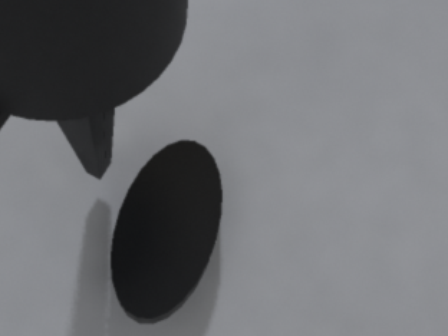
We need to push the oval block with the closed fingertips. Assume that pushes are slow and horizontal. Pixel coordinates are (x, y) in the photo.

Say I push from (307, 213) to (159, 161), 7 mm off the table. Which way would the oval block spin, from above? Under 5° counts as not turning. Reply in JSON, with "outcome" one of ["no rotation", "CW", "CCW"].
{"outcome": "CCW"}

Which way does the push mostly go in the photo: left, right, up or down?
left
